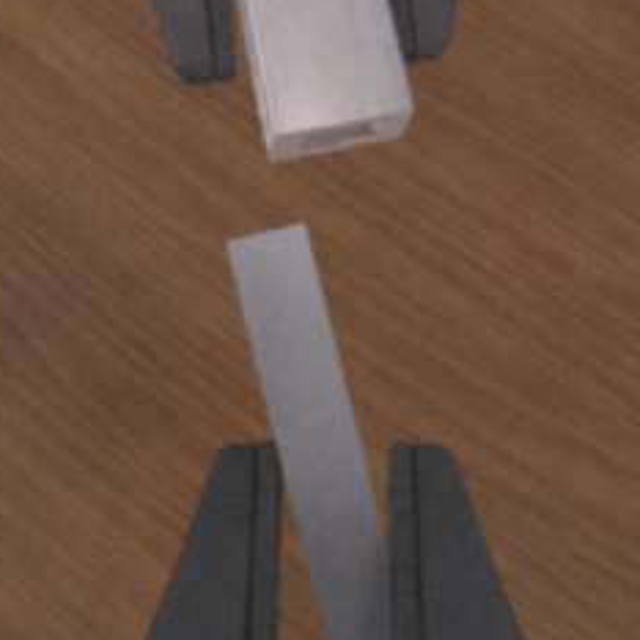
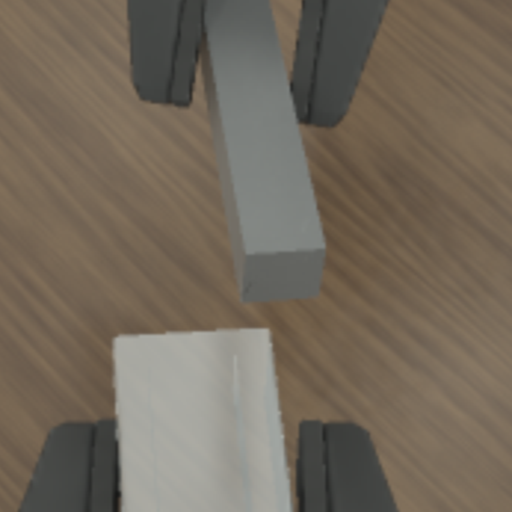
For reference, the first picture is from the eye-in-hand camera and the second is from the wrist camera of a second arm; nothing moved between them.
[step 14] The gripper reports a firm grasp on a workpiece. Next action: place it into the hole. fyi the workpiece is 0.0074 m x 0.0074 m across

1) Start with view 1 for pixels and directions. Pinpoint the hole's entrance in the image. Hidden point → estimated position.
(339, 136)

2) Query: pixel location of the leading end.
(265, 234)

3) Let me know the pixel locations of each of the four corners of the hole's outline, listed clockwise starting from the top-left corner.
(302, 136), (381, 120), (374, 136), (300, 151)

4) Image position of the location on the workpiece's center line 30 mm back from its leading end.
(343, 537)

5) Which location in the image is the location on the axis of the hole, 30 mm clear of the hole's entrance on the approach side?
(408, 436)

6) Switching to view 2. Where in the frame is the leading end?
(282, 276)

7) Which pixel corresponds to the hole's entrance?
(191, 370)

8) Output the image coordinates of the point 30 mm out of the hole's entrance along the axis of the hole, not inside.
(168, 116)

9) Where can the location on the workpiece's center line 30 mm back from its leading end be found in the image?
(239, 55)

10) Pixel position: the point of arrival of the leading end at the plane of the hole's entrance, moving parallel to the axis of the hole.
(293, 352)

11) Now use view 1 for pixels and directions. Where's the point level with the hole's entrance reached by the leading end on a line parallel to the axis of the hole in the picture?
(248, 150)

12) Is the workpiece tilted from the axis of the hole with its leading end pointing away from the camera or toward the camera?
toward

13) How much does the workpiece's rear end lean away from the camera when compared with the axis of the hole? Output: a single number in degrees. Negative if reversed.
5

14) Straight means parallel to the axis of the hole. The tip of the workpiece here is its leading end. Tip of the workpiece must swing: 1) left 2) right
2

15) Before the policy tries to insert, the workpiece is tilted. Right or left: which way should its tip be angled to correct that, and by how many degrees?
Right, 2 degrees

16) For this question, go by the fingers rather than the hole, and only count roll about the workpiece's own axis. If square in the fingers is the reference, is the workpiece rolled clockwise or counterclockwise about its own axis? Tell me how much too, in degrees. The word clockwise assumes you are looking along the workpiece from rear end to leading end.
clockwise, 2 degrees

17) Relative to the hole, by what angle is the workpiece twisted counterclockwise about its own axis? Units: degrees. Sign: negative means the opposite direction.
2

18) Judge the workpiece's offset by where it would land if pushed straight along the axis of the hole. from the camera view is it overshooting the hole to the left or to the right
to the left

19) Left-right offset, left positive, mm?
8.9 mm

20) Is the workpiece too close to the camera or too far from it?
Too close
